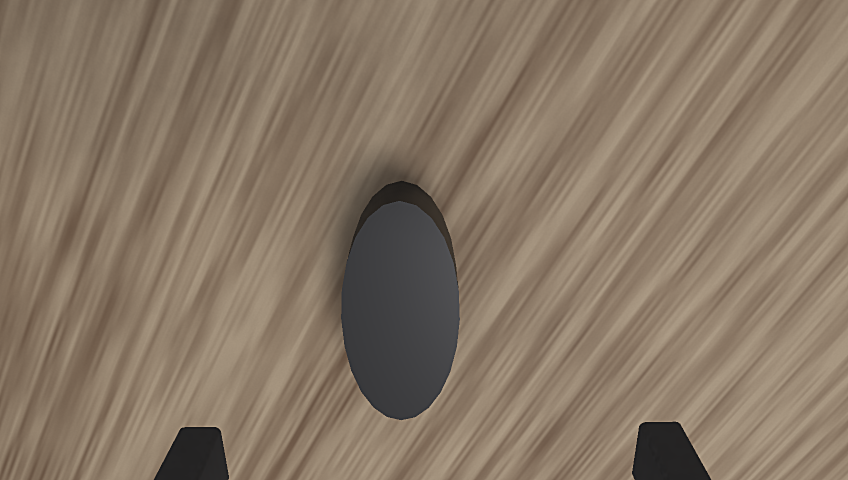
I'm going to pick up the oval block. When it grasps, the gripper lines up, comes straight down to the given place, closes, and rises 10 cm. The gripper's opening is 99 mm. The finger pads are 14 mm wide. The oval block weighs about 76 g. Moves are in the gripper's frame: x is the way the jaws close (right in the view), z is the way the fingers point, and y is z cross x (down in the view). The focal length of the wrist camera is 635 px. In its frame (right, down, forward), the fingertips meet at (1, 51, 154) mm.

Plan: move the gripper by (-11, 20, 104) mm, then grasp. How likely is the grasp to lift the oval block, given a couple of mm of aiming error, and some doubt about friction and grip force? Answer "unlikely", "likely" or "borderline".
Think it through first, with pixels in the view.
Open fingertips: (278, 309) and (522, 306)
Their height above the table: 16 mm
Way in: clear.
The fingers overlap it by 8 mm from their tips.
Width at the pads: 46 mm
Once gripped, the pads press on it head-on.
Weight: about 76 g
Center of mass: (401, 304), 1 mm horizontally from the middle of where it's gripped
The pads can hold that.
Answer: likely

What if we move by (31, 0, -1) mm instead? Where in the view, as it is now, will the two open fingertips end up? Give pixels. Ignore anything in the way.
(354, 454) and (766, 449)

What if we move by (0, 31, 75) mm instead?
(294, 376) and (563, 373)
